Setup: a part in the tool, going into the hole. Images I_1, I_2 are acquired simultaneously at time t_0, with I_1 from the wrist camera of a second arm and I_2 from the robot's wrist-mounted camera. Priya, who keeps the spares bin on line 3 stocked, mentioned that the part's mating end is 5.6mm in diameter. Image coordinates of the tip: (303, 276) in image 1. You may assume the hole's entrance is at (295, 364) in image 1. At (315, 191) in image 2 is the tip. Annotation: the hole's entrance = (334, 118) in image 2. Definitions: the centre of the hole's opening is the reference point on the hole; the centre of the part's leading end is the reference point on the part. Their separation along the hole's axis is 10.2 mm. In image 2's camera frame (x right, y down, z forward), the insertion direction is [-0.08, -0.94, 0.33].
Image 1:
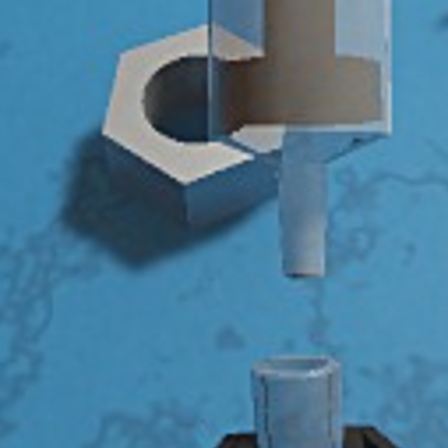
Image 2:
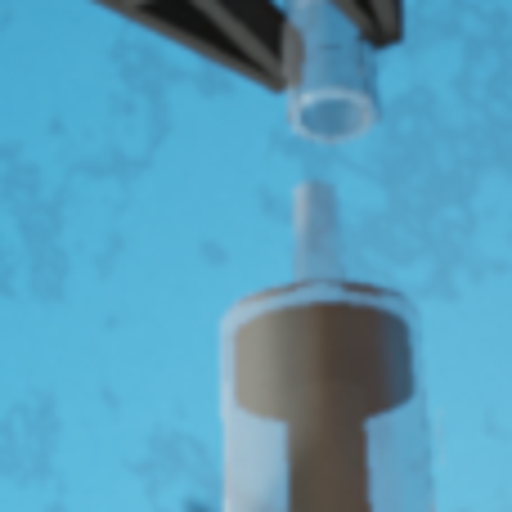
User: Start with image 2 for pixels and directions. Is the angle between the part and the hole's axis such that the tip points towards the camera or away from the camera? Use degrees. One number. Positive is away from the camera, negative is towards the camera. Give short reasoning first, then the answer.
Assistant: Tip at (315, 191)
30 mm back along its center line: (327, 466)
If it were straight, that would be at (331, 462)
The difference has a component of 3.6 px away from the camera
At about 3.34 px/mm, that's 3.6 / 3.34 = 1.1 mm
Its back end leans asin(1.1 / 30) = 2° that way, so its tip points towards the camera
Answer: -2
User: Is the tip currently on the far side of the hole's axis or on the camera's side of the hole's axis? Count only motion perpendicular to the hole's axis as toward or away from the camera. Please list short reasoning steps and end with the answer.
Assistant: Image 2: tip at (315, 191), hole at (334, 118)
Image 1: tip at (303, 276), hole at (295, 364)
Let g be the gap along the axis, d the offset away from image 2's camera, and s the offset to the right in image 2
s ≈ -2.4 mm
In image 2 it looks 7.6 mm out along the axis: 0.81 g + 0.59 d + 0.01 s = 7.6
In image 1 it looks 9.5 mm out along the axis: 0.97 g + 0.19 d + 0.12 s = 9.5
Solving: g = 10.3 mm, d = -1.3 mm
Answer: camera's side
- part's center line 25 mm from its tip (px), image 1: (299, 46)
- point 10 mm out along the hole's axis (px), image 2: (338, 194)
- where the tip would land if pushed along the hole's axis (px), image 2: (311, 113)
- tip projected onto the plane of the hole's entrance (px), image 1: (308, 368)
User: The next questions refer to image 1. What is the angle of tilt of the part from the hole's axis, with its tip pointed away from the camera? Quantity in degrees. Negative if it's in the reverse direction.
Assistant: -1
